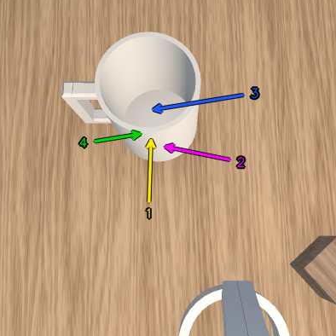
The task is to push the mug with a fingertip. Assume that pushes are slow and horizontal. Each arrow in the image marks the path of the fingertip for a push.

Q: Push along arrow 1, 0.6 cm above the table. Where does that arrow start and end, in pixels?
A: From (149, 201) to (151, 140)

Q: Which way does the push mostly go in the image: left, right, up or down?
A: up

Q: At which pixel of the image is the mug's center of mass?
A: (147, 108)

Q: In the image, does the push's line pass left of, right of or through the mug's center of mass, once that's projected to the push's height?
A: Through it

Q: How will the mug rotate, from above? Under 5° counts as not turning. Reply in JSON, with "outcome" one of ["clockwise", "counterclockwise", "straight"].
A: {"outcome": "straight"}
